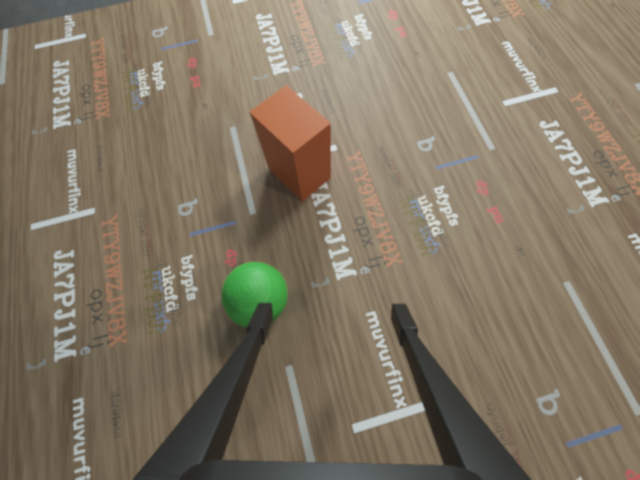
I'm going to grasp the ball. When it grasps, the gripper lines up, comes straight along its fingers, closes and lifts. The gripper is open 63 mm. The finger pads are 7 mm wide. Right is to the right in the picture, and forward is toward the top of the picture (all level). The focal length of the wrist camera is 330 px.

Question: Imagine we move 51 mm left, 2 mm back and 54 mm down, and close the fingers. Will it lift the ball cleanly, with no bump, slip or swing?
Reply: No

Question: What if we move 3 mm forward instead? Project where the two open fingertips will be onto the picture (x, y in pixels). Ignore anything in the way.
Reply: (273, 304) and (390, 305)

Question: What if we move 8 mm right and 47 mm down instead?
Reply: (296, 320) and (391, 321)
